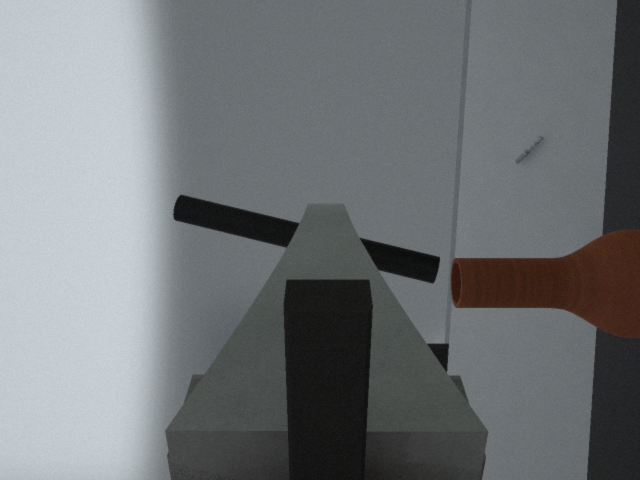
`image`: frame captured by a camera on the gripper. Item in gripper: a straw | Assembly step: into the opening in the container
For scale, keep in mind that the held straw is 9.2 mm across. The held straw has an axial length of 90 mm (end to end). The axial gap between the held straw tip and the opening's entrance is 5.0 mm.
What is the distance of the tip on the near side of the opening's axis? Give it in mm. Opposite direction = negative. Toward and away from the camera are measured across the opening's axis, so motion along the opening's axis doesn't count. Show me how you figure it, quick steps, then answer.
Tip at (436, 270), opening at (455, 282)
Gap along the axis ≈ 5.0 mm
Pushed straight in, it lands at (451, 270)
Its miss has a component of 4.5 px to the far side
Scale that way ≈ 0.7 px/mm
Offset = 4.5 / 0.7 = 6.4 mm
=> -6.4

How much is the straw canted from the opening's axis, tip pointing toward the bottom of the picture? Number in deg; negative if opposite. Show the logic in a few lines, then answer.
Tip at (436, 270)
50 mm back along its center line: (290, 234)
If it were straight, that would be at (285, 269)
The difference has a component of 35.2 px toward the top of the picture
At about 2.99 px/mm, that's 35.2 / 2.99 = 11.8 mm
Its back end leans asin(11.8 / 50) = 14° that way, so its tip points toward the bottom of the picture
=> +14

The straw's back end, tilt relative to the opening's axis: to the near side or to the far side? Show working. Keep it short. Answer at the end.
If it were straight, the straw would be seen about 79° from end-on
It's seen about 83° from end-on
Its back end leans 83 - 79 = 4° to the far side, so its tip points to the near side
=> Far side

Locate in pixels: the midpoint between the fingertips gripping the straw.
(325, 235)

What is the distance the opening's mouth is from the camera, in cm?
18.5 cm

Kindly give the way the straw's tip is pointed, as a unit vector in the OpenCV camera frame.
[0.97, 0.24, -0.07]
